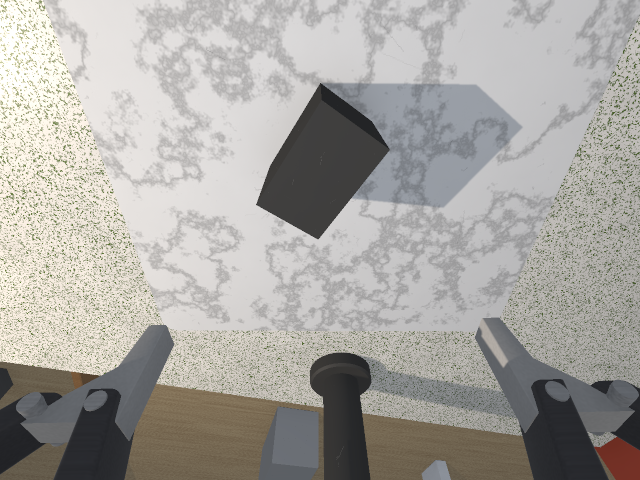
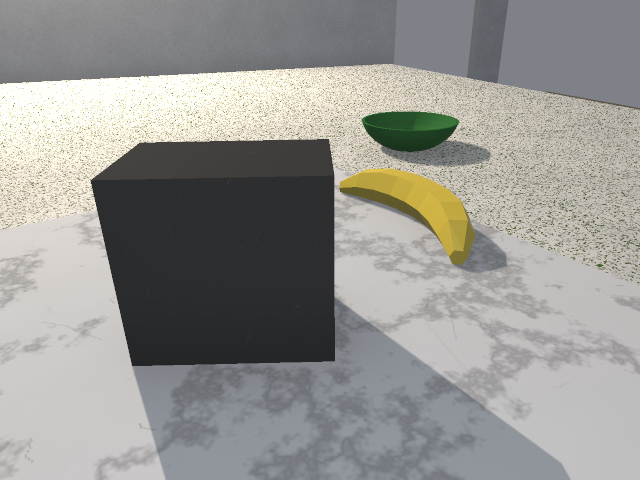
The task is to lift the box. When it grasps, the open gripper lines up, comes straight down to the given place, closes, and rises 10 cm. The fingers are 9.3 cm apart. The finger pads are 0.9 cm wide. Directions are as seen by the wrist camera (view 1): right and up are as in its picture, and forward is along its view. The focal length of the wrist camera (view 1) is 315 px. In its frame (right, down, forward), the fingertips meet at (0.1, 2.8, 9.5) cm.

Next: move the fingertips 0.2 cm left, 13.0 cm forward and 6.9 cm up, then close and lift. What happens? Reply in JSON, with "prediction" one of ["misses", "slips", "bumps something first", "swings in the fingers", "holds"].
{"prediction": "holds"}

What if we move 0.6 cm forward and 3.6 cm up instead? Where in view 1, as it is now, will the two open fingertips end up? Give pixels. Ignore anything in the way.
(179, 217) and (468, 210)

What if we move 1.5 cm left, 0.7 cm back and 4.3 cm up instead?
(106, 190) and (438, 182)

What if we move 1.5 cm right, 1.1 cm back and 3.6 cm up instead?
(206, 212) and (556, 204)
